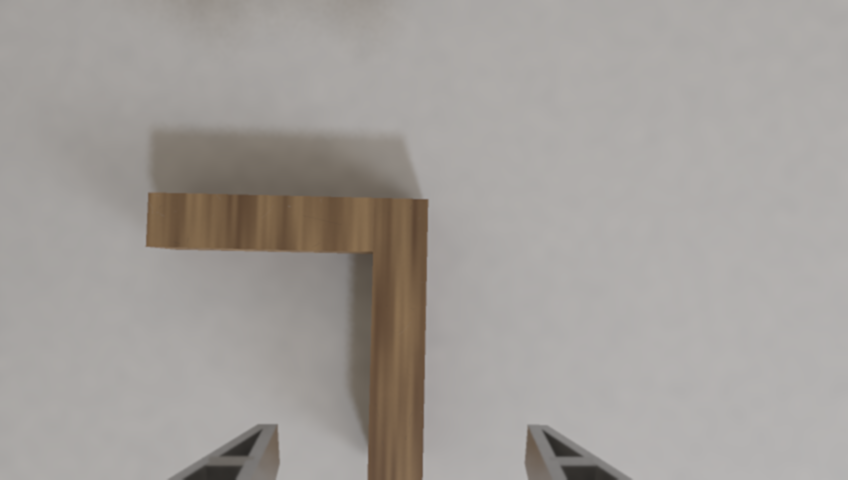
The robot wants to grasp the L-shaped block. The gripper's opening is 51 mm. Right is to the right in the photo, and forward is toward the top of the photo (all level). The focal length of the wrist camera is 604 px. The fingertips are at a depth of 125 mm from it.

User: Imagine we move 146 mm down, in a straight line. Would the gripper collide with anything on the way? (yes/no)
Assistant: yes

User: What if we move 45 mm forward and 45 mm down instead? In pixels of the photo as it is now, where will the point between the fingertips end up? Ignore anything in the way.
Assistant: (404, 240)

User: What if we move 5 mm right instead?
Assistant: (426, 443)

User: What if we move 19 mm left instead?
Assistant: (312, 444)
